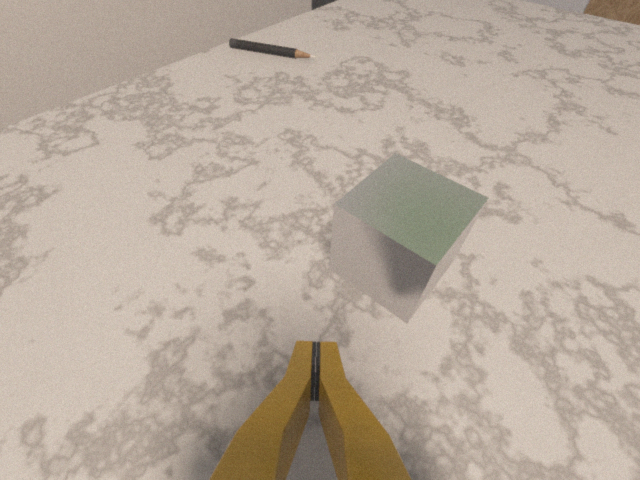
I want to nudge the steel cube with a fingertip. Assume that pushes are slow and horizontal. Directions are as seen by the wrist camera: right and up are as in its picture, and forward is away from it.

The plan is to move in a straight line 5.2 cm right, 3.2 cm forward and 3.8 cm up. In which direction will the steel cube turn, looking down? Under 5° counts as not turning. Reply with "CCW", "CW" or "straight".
CCW
